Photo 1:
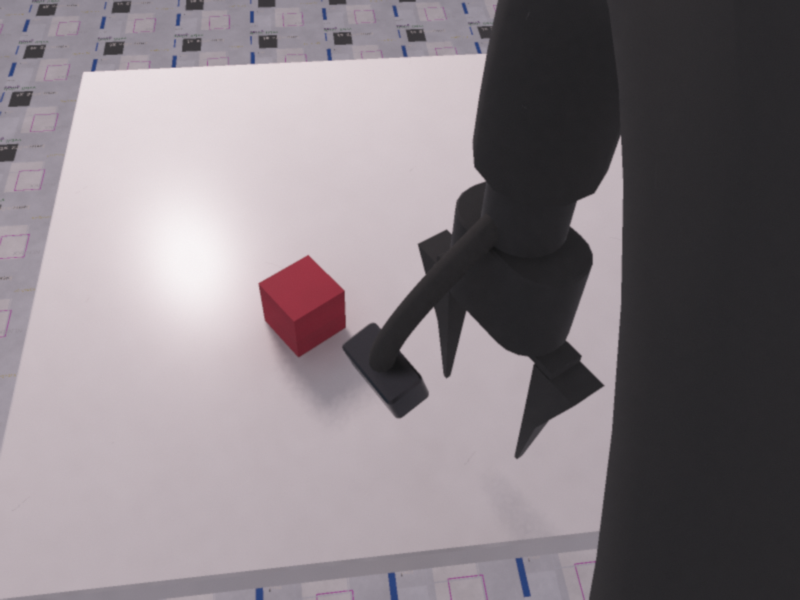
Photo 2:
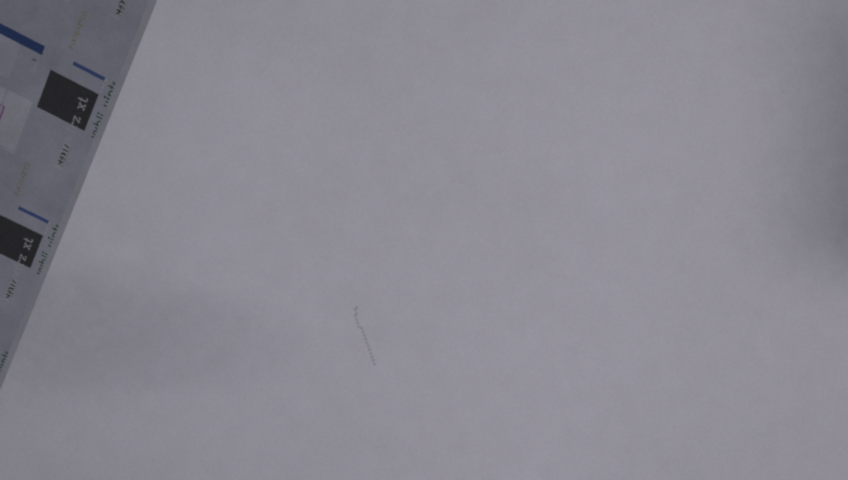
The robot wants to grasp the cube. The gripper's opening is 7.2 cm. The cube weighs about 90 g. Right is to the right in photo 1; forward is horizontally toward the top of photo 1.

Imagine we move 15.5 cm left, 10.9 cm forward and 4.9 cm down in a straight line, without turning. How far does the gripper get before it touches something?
About 10.6 cm
